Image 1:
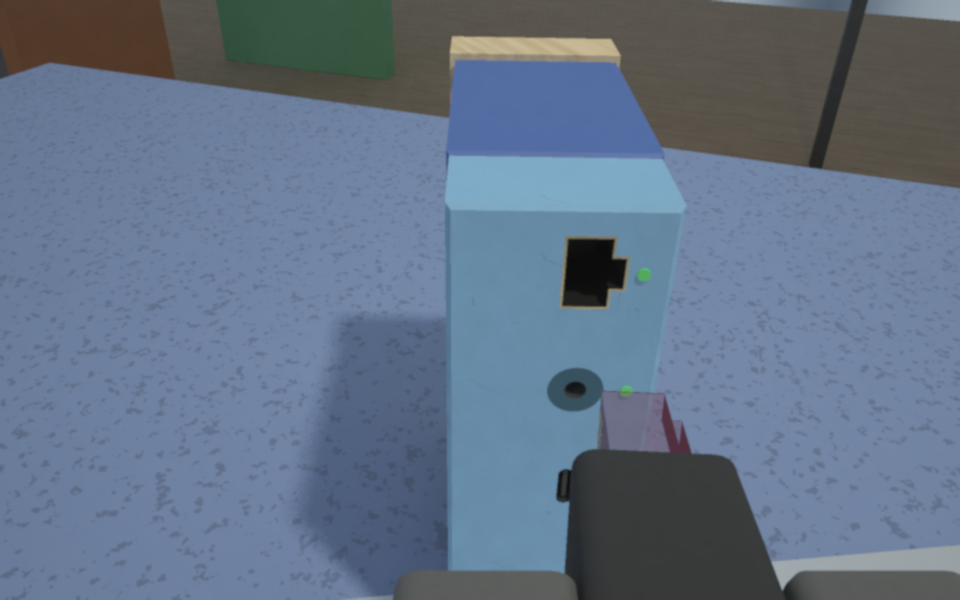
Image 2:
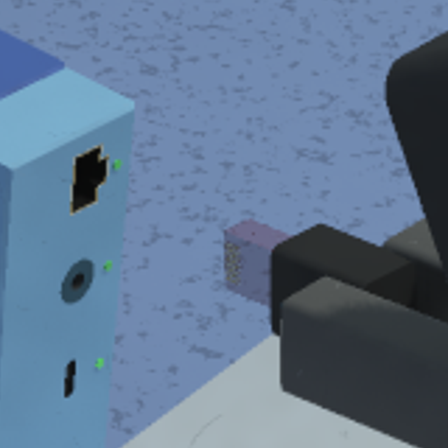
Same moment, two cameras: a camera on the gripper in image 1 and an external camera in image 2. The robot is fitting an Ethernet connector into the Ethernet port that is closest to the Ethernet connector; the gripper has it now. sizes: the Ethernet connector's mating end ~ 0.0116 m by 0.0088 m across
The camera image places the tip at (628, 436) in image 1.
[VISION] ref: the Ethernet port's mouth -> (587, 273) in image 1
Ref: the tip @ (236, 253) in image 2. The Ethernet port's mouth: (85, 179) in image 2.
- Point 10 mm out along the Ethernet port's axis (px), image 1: (596, 309)
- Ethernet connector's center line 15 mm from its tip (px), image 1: (644, 530)
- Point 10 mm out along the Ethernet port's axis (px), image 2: (125, 200)
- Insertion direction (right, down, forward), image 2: [-0.69, -0.48, 0.55]
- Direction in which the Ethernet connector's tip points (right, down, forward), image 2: [-0.63, -0.39, 0.67]
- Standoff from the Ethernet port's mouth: 37.3 mm
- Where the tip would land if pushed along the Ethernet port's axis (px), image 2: (85, 173)
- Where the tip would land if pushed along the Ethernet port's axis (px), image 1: (587, 265)

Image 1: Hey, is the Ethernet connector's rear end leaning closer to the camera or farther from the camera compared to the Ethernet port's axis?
Closer

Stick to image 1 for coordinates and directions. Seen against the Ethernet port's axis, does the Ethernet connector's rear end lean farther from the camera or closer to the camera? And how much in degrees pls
9 degrees closer

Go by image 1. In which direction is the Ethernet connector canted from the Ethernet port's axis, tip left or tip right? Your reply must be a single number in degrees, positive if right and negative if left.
2

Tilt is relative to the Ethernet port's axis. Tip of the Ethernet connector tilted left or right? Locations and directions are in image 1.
Right

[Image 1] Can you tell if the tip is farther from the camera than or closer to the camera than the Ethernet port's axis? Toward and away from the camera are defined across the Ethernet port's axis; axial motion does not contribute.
Closer

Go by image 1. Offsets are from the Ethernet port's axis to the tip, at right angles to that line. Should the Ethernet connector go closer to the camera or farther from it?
Farther

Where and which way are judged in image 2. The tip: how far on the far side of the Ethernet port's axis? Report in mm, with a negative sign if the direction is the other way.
-0.9
